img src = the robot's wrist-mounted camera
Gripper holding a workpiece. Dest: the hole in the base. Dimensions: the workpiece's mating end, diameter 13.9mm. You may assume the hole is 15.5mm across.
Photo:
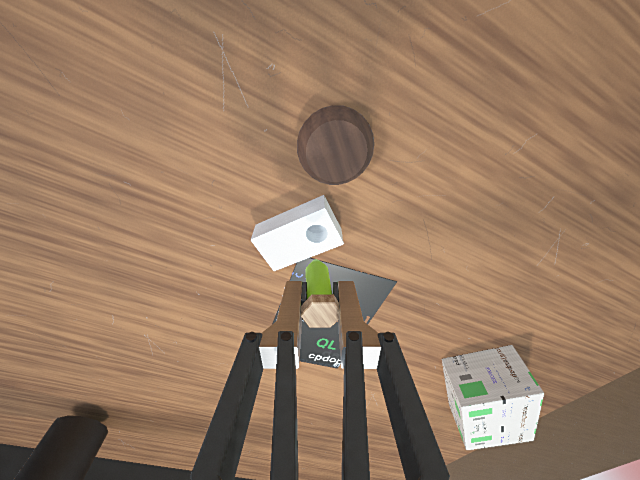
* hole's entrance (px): [316, 233]
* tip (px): [315, 262]
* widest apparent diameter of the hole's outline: 22 px
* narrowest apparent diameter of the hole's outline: 19 px
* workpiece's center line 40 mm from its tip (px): [321, 311]
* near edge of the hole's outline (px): [316, 224]
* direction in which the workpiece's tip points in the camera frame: [-0.08, -0.56, 0.82]
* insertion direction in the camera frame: [-0.02, -0.56, 0.83]
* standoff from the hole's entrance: 24.6 mm
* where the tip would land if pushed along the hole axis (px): [315, 240]
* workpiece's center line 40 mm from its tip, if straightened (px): [316, 311]
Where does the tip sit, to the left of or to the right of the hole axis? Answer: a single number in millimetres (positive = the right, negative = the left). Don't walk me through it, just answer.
-0.8
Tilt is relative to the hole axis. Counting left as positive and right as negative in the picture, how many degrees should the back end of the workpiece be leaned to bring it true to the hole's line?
4°
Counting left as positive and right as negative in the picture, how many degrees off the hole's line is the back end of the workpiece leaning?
-4°
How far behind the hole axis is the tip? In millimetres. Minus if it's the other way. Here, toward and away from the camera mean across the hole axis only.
+5.1
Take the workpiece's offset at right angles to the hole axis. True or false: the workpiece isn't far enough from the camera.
False
